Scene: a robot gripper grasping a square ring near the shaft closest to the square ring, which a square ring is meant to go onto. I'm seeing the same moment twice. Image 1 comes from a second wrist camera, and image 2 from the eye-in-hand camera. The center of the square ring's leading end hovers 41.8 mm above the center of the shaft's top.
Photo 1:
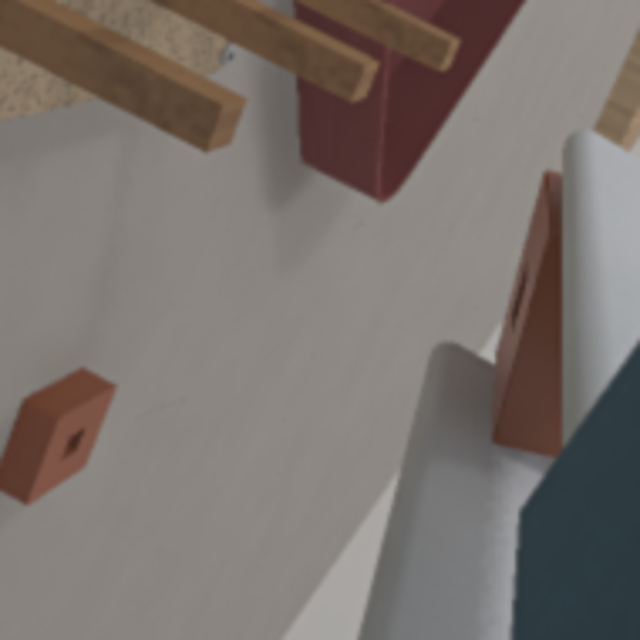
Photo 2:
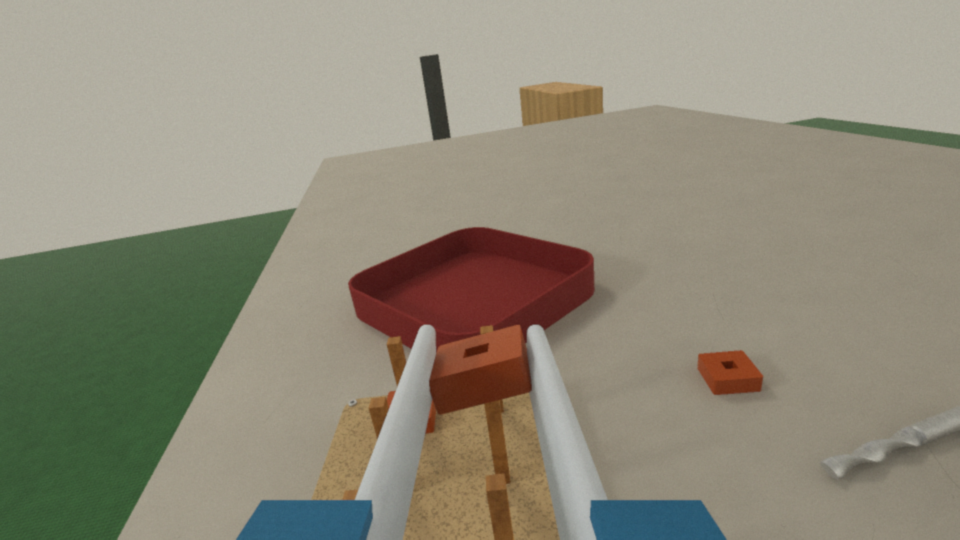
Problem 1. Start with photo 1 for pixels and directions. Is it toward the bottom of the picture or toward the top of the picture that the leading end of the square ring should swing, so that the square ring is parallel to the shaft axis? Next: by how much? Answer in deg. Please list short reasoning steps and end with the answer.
Leading end at (519, 298)
10 mm back along its center line: (600, 317)
If it were straight, that would be at (594, 336)
The difference has a component of 19.9 px toward the top of the picture
At about 8.4 px/mm, that's 19.9 / 8.4 = 2.4 mm
Its back end leans asin(2.4 / 10) = 14° that way, so its leading end points toward the bottom of the picture
Answer: 14° up
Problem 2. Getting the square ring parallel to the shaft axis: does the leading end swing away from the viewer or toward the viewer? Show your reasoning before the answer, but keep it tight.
If it were straight, the square ring would be seen about 86° from end-on
It's seen about 95° from end-on
Its back end leans 95 - 86 = 9° away from the viewer, so its leading end points toward the viewer
Answer: away
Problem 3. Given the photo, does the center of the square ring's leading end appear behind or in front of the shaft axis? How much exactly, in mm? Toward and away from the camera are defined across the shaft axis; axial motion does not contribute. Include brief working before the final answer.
Photo 1: leading end at (519, 298), shaft at (227, 125)
Photo 2: leading end at (486, 383), shaft at (495, 482)
Let g be the gap along the axis, d the offset away from photo 1's camera, and s the offset downward in photo 1
s ≈ 2.4 mm
In photo 1 it looks 38.9 mm out along the axis: 0.94 g + 0.35 d = 38.9
In photo 2 it looks 26.7 mm out along the axis: 0.67 g + 0.68 d - 0.31 s = 26.7
Solving: g = 41.6 mm, d = -0.7 mm
Answer: 0.7 mm in front
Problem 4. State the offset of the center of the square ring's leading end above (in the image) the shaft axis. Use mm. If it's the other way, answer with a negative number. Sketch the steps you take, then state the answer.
Leading end at (519, 298), shaft at (227, 125)
Gap along the axis ≈ 41.8 mm
Pushed straight on, it lands at (216, 142)
Its miss has a component of 19.7 px toward the bottom of the picture
Scale that way ≈ 8.17 px/mm
Offset = 19.7 / 8.17 = 2.4 mm
Answer: -2.4
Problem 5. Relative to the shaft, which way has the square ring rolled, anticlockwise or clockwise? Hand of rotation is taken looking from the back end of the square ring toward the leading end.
clockwise
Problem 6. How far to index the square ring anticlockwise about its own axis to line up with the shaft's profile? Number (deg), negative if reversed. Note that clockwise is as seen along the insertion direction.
+2
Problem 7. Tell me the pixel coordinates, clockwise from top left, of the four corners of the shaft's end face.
(223, 105), (247, 98), (230, 144), (206, 153)
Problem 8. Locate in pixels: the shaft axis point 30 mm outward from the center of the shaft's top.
(442, 235)
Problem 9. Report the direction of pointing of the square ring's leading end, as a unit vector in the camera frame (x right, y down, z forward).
[-0.97, -0.24, -0.09]
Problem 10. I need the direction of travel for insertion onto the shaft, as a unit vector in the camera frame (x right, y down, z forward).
[-0.89, -0.45, 0.09]
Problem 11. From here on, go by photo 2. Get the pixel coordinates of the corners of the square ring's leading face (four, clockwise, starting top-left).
(449, 375), (528, 354), (532, 392), (436, 416)
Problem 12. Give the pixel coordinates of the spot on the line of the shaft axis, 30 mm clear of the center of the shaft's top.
(484, 411)
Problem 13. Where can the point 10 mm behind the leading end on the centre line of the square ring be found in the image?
(476, 351)
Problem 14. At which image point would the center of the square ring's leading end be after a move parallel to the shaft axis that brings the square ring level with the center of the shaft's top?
(501, 485)
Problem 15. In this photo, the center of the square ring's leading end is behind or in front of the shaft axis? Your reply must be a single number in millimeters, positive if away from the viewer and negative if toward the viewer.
-1.6
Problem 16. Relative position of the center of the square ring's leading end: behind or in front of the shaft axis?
in front
